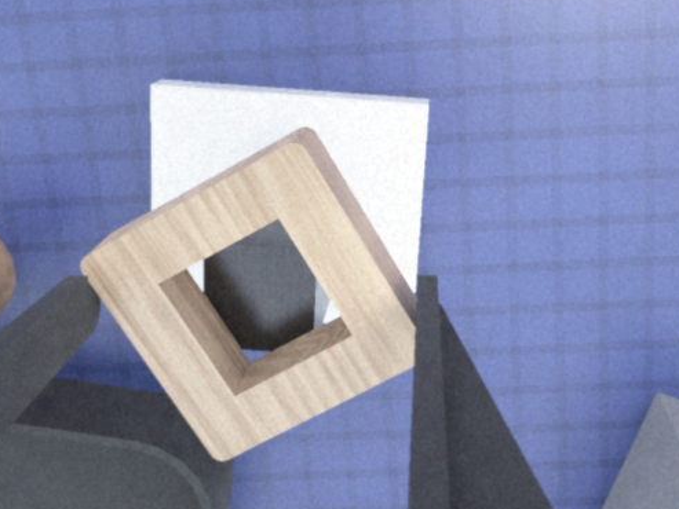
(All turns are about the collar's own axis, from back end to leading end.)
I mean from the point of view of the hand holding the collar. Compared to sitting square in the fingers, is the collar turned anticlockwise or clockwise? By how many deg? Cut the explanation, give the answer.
29.4° anticlockwise
